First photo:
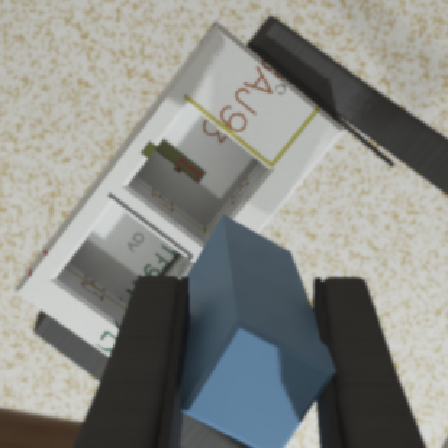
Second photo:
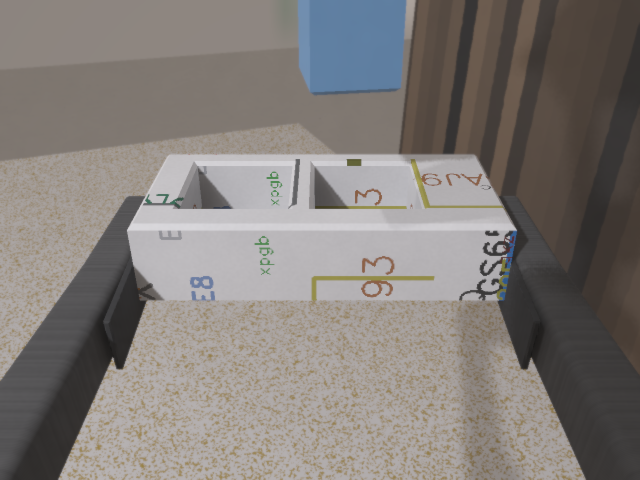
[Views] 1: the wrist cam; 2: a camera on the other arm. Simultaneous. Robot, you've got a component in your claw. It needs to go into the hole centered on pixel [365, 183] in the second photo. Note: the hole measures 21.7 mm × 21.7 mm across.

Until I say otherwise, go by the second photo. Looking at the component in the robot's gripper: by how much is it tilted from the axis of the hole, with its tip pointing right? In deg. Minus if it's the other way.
0
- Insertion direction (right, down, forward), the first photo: [-0.04, -0.34, 0.94]
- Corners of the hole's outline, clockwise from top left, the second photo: (314, 162), (409, 162), (423, 207), (313, 207)

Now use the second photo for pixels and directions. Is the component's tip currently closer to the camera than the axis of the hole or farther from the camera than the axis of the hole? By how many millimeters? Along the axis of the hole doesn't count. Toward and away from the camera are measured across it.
Closer, 13 mm

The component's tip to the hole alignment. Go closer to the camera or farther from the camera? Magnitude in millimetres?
Farther, 13 mm
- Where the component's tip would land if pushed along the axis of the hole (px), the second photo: (344, 212)
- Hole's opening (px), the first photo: (198, 177)

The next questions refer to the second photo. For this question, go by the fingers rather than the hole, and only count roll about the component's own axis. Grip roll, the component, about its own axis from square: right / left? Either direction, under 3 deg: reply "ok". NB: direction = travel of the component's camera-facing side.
Left
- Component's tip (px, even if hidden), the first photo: (237, 264)
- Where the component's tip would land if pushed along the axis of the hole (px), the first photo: (231, 231)
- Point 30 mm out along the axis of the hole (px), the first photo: (199, 209)
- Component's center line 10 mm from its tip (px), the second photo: (348, 21)
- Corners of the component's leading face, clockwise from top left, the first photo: (224, 218), (285, 252), (249, 309), (189, 277)
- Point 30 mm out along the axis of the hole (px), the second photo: (370, 39)
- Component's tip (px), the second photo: (347, 81)
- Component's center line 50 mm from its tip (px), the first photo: (254, 367)

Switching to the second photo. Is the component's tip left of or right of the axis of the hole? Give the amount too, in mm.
Left, 4 mm

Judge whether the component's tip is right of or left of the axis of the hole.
Left

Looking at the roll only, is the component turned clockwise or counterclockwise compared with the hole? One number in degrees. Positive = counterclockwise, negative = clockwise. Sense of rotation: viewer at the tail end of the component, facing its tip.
+9

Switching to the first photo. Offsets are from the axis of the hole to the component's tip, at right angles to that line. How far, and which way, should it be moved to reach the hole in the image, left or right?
7 mm left
